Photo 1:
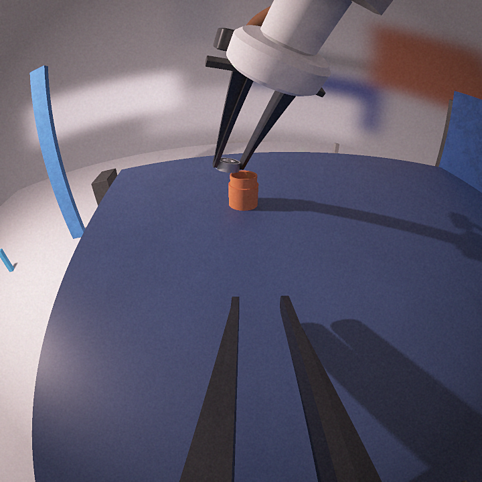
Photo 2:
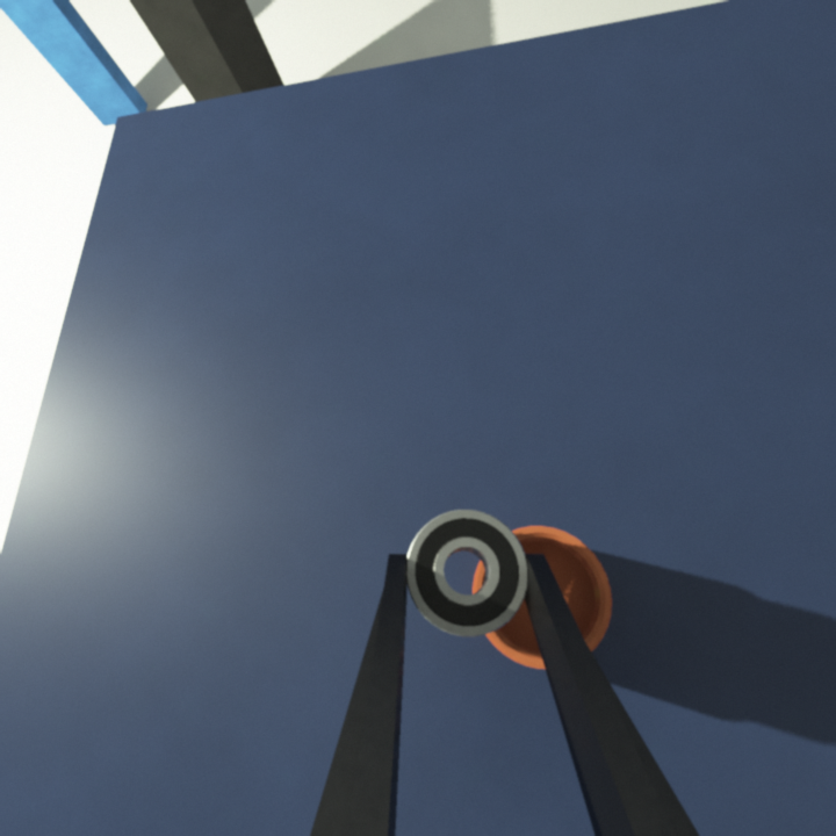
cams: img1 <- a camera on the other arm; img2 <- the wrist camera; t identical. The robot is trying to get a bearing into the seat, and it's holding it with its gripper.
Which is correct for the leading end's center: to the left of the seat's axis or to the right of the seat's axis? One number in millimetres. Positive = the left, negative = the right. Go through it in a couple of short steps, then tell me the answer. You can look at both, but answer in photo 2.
Leading end at (463, 573), seat at (541, 593)
Gap along the axis ≈ 7.0 mm
Pushed straight in, it lands at (466, 574)
Its miss has a component of 74.1 px to the left
Scale that way ≈ 4.03 px/mm
Offset = 74.1 / 4.03 = 18.4 mm
=> 18.4
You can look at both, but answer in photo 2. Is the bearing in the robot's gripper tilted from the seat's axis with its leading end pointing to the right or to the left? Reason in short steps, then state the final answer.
Leading end at (463, 573)
10 mm back along its center line: (466, 570)
If it were straight, that would be at (459, 570)
The difference has a component of 7.7 px to the right
At about 4.44 px/mm, that's 7.7 / 4.44 = 1.7 mm
Its back end leans asin(1.7 / 10) = 10° that way, so its leading end points to the left
=> Left
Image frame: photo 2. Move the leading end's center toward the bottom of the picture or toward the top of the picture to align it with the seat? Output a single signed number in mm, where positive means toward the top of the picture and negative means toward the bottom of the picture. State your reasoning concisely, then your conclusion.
Leading end at (463, 573), seat at (541, 593)
Gap along the axis ≈ 7.0 mm
Pushed straight in, it lands at (466, 574)
Its miss has a component of 19.6 px toward the top of the picture
Scale that way ≈ 4.19 px/mm
Offset = 19.6 / 4.19 = 4.7 mm
=> -4.7
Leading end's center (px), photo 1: (227, 169)
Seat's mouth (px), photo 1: (243, 174)
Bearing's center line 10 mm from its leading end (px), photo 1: (228, 161)
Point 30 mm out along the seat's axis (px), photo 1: (244, 150)
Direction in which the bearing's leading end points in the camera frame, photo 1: [-0.18, 0.81, 0.56]
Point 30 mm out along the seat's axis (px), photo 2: (547, 591)
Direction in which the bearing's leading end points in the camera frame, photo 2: [0.01, 0.34, 0.94]
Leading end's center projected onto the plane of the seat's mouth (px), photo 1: (227, 174)
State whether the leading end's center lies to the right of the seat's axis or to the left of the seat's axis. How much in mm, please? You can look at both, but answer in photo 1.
Left, 19.0 mm
